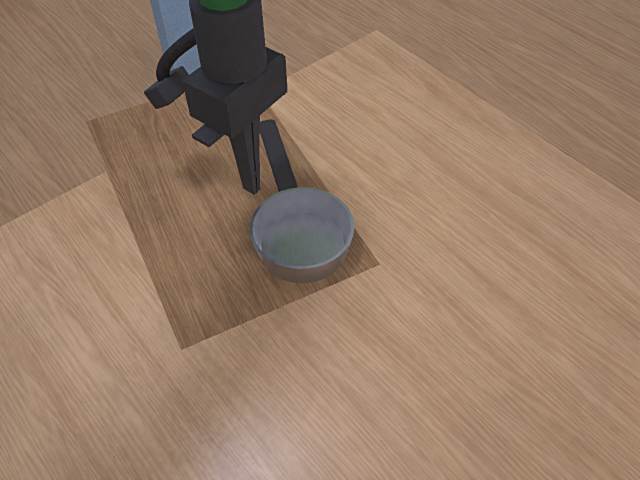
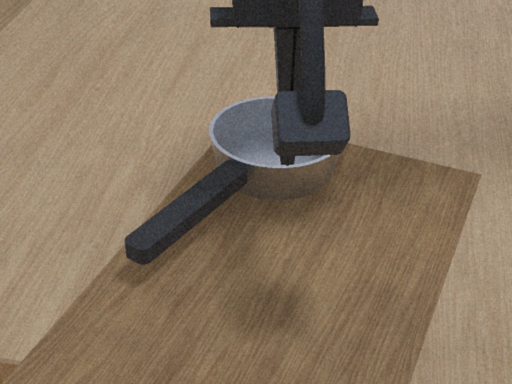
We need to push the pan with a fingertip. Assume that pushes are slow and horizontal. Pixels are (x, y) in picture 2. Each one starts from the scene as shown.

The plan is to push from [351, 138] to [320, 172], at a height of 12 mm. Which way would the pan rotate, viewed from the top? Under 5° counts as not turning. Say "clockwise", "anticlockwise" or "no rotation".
clockwise

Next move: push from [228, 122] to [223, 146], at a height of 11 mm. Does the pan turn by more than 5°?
Yes.

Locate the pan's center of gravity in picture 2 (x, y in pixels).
[267, 159]
